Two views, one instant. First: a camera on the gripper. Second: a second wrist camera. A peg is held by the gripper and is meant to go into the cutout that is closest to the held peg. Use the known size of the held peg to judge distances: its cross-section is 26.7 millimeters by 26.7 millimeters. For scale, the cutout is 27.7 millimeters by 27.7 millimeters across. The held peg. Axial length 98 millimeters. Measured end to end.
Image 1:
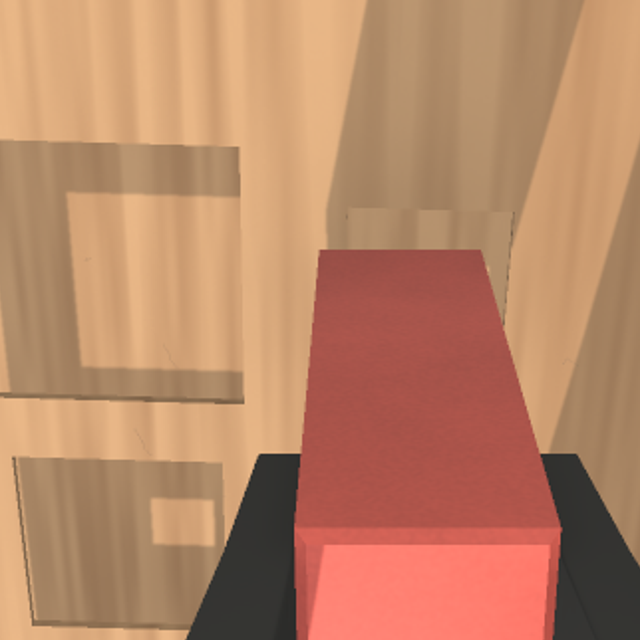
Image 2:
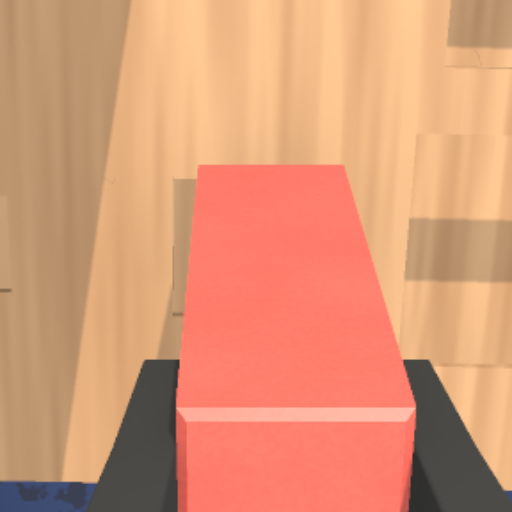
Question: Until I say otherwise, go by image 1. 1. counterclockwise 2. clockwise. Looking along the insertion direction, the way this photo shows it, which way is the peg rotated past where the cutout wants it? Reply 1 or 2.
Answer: 1

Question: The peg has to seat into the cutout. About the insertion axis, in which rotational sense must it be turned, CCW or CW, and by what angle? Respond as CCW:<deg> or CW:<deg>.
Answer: CW:2

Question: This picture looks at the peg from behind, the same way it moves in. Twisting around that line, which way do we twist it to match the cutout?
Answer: Clockwise.

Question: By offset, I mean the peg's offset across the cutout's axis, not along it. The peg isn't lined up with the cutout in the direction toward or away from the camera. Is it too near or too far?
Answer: Too far

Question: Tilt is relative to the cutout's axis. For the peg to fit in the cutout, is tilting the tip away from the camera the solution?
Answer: No

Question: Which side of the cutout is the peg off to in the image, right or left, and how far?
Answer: Left, 5.1 mm

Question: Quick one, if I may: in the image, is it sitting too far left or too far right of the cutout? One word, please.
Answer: left
